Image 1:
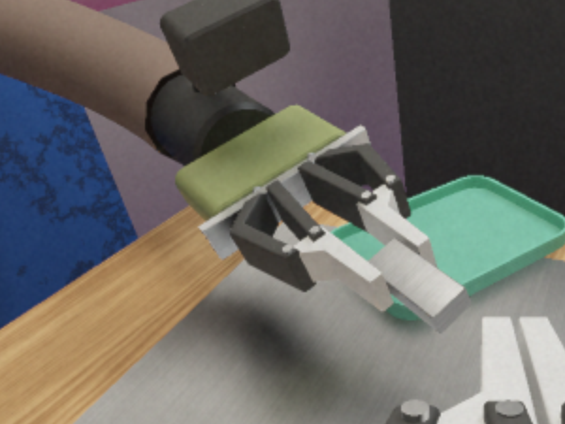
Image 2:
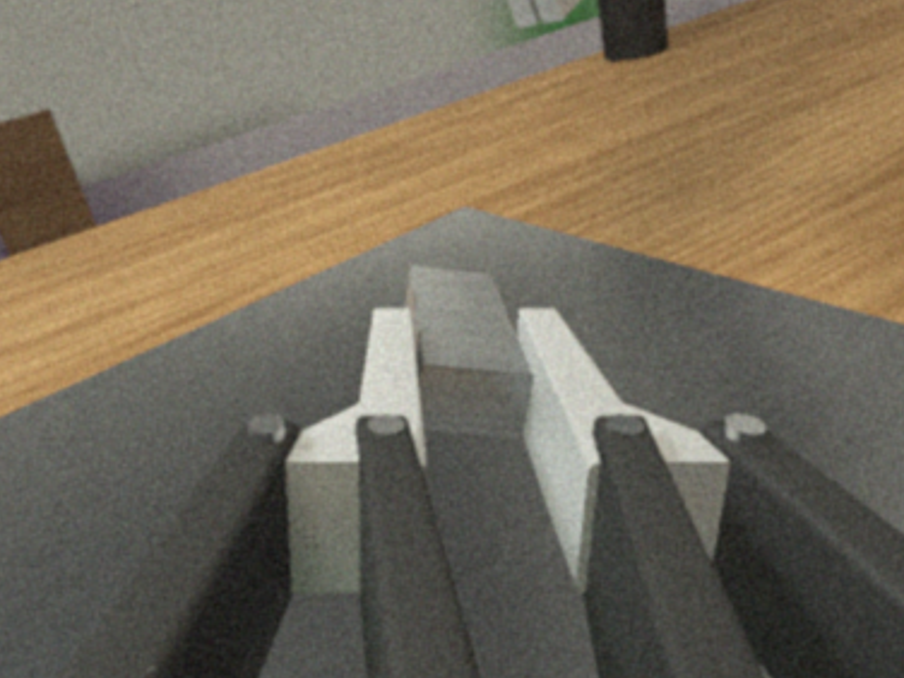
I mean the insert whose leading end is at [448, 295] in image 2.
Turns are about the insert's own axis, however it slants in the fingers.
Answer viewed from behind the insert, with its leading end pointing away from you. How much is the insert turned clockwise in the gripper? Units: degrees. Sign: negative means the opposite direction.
+6.4
